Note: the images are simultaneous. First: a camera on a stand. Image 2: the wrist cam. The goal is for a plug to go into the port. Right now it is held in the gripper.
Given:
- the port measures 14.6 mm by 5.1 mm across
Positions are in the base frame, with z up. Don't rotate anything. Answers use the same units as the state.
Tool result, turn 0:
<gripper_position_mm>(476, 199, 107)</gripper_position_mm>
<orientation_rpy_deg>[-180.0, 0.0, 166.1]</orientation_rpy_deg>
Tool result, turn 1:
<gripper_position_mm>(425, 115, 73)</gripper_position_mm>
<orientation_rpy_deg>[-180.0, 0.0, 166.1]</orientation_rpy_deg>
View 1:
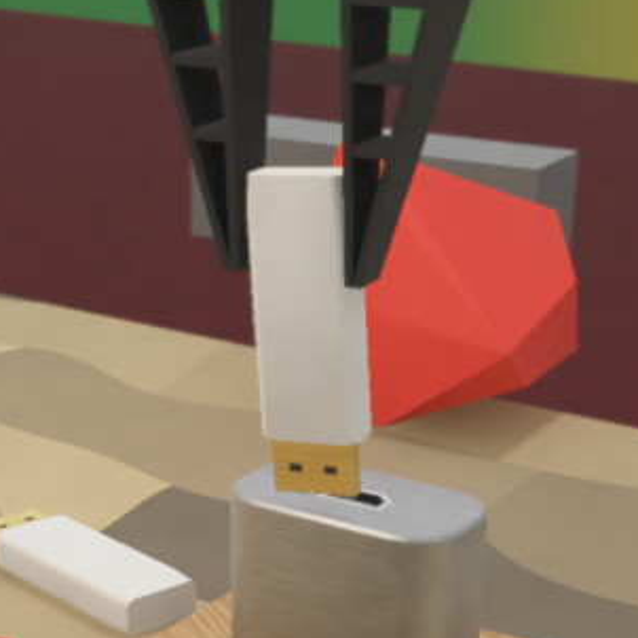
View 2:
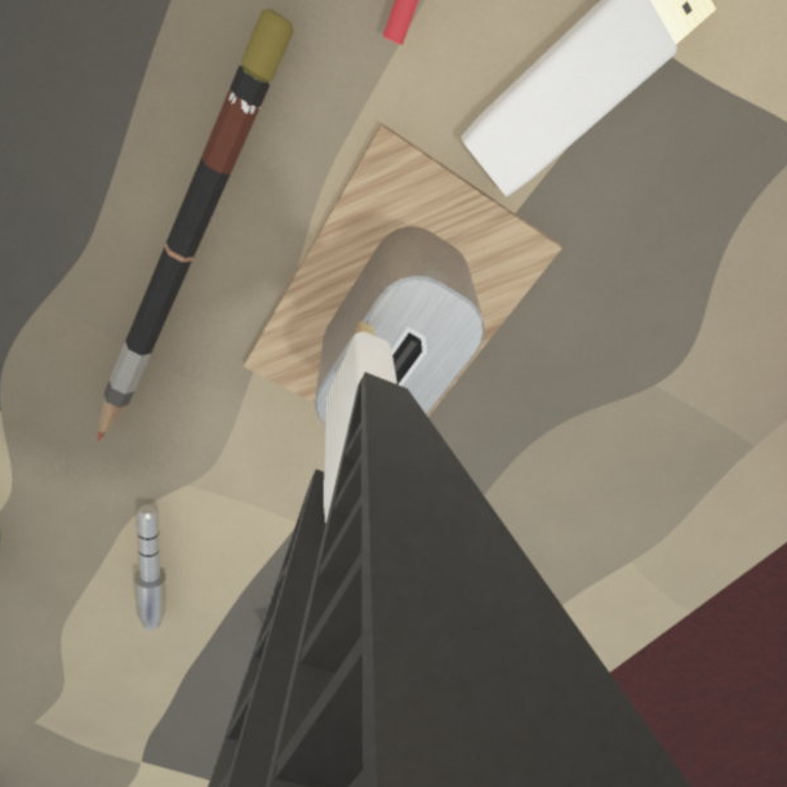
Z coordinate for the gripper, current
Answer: 73 mm
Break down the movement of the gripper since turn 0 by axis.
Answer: (-51, -84, -34)
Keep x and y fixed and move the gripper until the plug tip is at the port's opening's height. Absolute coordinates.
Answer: (425, 115, 69)
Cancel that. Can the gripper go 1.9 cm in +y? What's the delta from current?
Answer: (0, 19, 0)
